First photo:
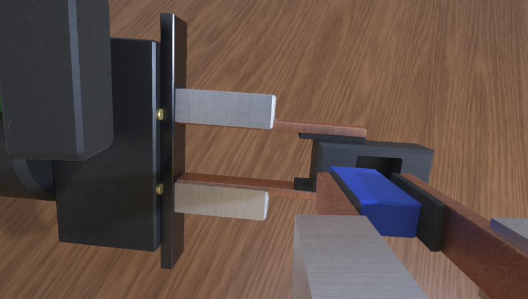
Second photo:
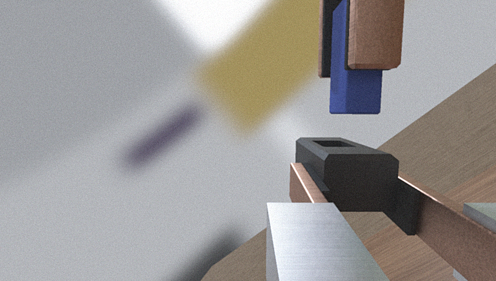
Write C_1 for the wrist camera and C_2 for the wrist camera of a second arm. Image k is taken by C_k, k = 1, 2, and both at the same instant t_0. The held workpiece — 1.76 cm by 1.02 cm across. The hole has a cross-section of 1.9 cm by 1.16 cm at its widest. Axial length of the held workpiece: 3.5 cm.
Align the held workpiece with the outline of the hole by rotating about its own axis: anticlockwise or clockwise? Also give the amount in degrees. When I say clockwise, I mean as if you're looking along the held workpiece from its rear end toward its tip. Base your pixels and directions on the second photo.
0.6 deg anticlockwise

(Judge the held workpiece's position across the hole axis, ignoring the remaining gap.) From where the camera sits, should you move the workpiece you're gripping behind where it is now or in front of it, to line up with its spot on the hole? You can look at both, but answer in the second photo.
Behind

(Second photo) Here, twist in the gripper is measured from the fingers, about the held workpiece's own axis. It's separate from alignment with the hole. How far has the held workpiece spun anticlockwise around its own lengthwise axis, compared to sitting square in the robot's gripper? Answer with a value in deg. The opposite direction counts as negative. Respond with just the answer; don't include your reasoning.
-3.8

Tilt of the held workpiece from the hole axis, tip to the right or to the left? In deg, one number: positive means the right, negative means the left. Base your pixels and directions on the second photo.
-0.2

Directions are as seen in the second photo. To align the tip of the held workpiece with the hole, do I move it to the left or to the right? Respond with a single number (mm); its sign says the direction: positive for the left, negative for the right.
6.1

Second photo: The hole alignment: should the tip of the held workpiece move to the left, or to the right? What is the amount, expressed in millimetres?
6.1 mm left

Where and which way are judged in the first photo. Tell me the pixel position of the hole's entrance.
x=378, y=170

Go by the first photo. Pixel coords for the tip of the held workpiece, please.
x=350, y=179

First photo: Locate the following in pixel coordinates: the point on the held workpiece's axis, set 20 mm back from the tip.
x=368, y=199

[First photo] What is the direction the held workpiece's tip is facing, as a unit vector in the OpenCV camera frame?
[-0.02, -0.22, 0.98]

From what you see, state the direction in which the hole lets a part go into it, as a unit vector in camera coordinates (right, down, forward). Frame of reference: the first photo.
[0.00, -0.20, 0.98]

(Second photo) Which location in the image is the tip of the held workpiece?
x=352, y=114

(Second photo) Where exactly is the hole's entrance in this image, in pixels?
x=332, y=143

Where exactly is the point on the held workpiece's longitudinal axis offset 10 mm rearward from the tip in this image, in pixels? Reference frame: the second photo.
x=353, y=82

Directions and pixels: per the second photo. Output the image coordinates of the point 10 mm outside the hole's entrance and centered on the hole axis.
x=333, y=116

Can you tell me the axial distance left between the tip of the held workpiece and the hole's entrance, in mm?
11.2

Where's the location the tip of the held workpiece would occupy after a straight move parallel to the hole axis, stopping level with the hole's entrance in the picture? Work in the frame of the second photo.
x=350, y=149

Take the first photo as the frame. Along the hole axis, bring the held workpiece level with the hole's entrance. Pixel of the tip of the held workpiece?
x=342, y=171
